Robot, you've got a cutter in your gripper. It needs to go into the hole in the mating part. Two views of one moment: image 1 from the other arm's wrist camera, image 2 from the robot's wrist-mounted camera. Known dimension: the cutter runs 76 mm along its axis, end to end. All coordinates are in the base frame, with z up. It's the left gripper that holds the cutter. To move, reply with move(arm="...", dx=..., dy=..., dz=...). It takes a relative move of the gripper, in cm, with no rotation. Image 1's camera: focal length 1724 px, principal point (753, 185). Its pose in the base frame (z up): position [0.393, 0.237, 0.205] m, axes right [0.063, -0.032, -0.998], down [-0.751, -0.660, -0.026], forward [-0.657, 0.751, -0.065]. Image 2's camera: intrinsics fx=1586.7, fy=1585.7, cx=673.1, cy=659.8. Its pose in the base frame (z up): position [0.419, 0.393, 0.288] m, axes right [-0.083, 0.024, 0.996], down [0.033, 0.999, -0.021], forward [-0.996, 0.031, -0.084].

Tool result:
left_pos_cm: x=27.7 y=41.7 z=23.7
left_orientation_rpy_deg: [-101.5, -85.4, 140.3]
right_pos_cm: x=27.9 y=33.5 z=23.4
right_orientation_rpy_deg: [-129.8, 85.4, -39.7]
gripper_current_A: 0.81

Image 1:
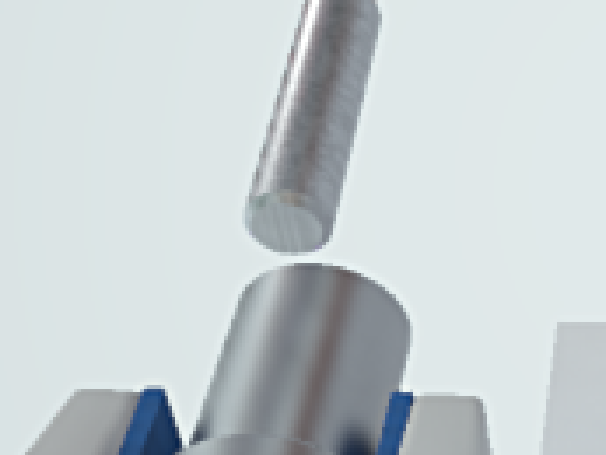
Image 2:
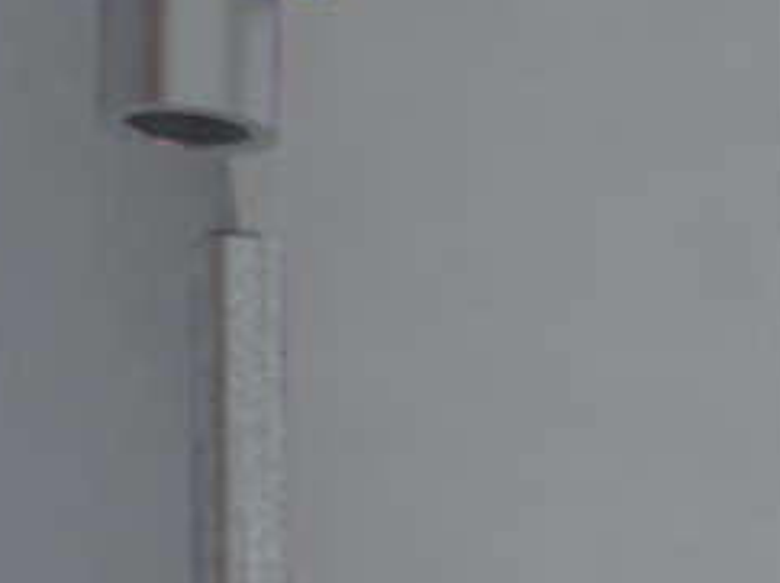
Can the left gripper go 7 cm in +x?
move(arm="left", dx=7.0, dy=0.0, dz=0.0)
